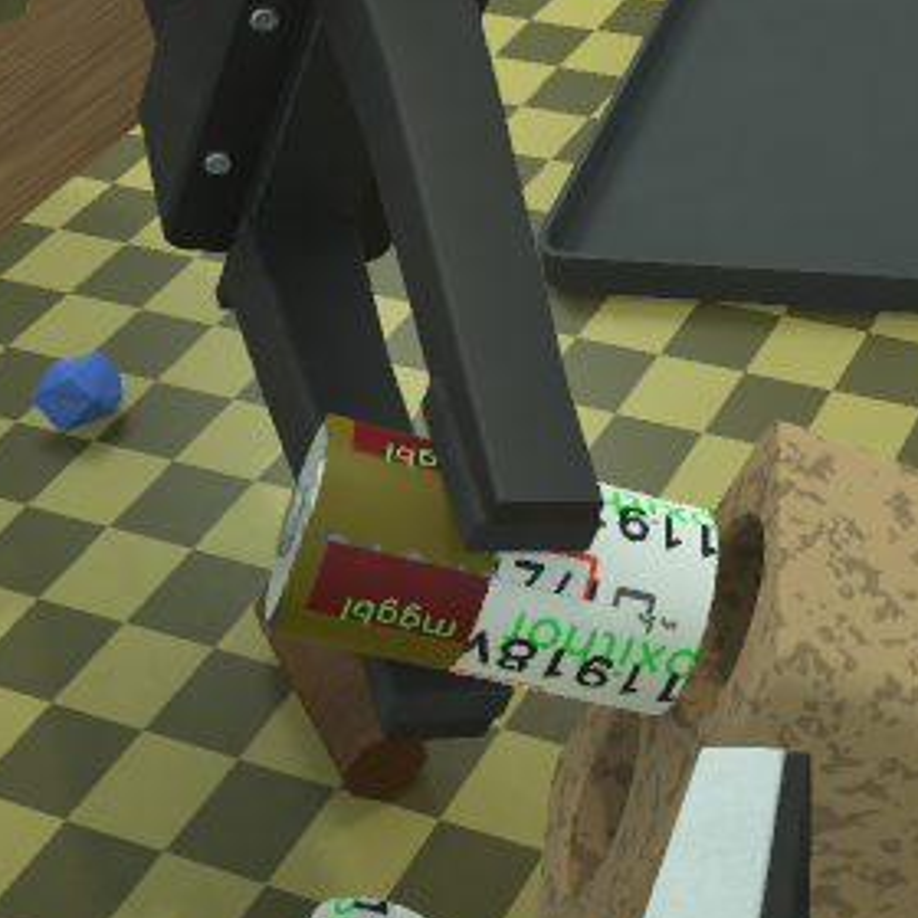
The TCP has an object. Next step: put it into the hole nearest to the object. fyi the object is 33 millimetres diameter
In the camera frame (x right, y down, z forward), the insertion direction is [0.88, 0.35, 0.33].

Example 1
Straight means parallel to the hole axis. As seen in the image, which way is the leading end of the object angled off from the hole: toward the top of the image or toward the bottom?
top
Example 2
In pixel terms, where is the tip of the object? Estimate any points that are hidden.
[680, 611]
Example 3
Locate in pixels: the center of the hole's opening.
[716, 618]
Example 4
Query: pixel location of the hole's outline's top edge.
[749, 519]
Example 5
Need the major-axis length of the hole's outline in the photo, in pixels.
211 px
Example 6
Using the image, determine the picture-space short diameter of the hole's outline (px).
60 px
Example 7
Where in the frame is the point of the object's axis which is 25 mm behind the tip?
[529, 575]
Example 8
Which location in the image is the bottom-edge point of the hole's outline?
[683, 720]
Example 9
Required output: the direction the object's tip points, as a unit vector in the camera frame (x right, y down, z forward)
[0.89, 0.28, 0.34]
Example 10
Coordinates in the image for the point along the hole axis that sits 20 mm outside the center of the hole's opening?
[601, 582]
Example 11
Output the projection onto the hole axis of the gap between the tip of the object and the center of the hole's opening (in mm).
6.7 mm
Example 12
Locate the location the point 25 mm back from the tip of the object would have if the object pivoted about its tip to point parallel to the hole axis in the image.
[532, 564]
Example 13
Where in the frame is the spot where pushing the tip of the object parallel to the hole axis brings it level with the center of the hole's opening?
[719, 623]
